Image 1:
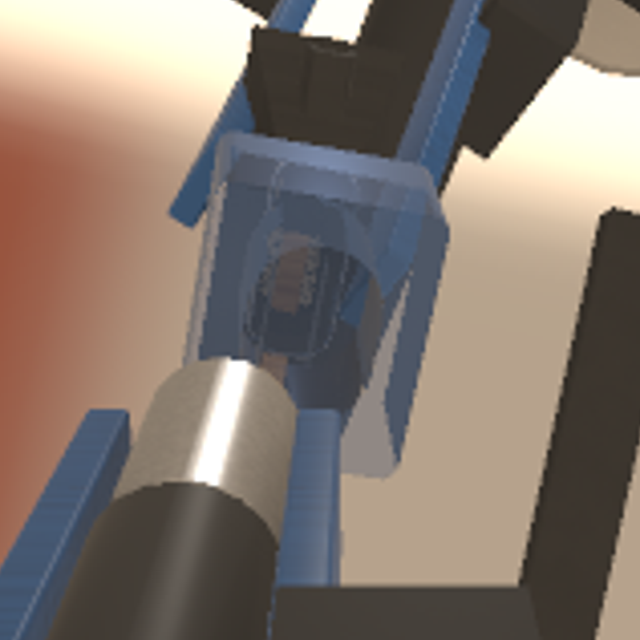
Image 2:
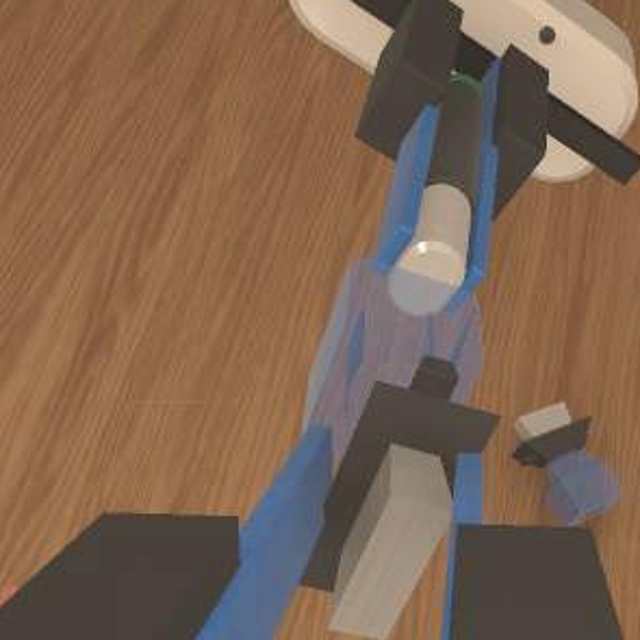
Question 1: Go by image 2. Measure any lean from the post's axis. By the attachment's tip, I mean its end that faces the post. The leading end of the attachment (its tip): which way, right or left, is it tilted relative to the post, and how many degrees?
Left, 6°
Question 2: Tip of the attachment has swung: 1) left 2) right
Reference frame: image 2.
1
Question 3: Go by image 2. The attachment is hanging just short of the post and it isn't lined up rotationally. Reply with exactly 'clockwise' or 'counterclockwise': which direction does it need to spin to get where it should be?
clockwise
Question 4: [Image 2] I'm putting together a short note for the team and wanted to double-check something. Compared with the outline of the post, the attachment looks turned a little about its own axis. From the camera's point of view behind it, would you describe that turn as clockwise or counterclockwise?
Counterclockwise
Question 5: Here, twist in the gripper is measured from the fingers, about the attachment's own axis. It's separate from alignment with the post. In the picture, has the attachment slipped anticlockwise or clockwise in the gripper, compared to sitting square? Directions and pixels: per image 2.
clockwise
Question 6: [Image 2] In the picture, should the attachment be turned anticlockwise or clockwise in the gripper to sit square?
anticlockwise
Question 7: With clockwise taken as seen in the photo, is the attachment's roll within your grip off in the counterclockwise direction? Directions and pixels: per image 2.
No
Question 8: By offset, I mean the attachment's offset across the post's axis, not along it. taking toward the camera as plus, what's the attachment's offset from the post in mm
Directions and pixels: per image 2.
+3.9 mm
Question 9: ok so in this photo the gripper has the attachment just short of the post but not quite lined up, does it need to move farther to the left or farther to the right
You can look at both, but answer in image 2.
farther to the right
